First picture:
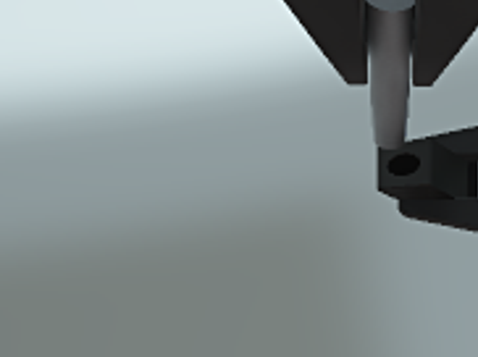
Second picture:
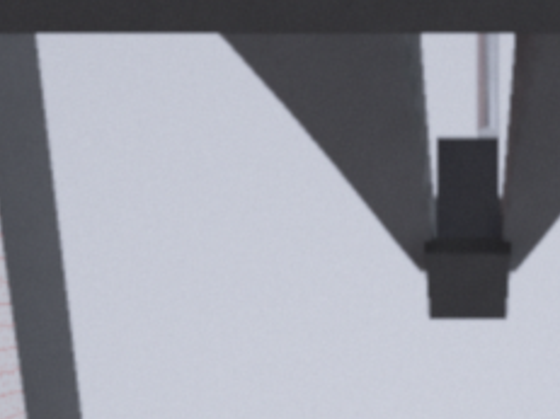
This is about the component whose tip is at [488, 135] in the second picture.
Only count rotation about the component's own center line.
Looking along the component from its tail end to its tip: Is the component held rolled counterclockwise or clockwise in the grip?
Clockwise
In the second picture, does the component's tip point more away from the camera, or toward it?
Toward
